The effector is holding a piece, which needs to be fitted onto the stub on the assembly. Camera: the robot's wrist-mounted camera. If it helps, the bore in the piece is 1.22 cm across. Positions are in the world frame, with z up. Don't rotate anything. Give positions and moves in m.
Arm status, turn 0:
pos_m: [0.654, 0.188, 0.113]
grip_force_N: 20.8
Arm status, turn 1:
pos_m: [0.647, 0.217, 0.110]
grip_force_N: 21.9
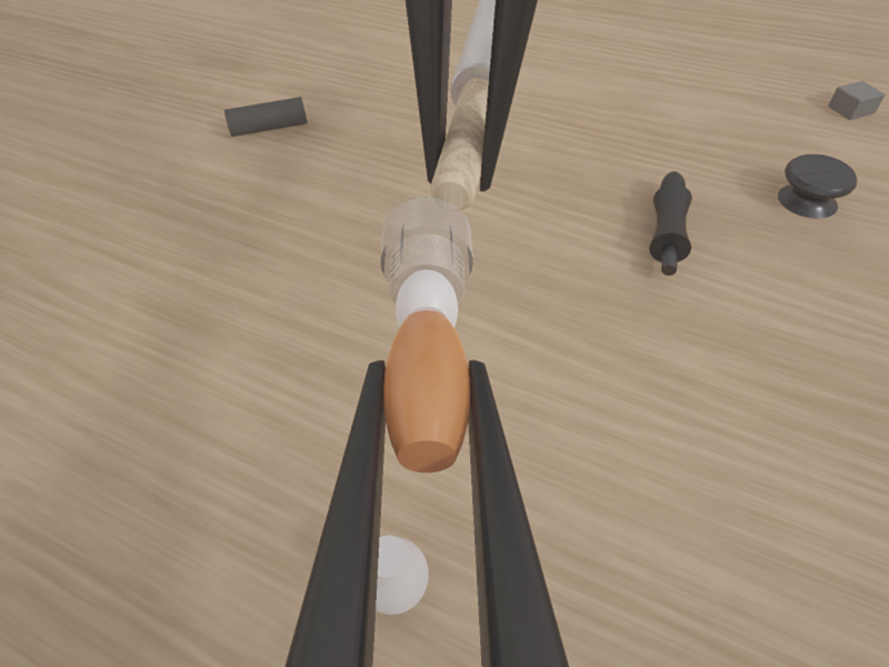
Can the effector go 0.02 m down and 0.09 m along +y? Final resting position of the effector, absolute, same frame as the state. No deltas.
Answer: [0.647, 0.307, 0.090]
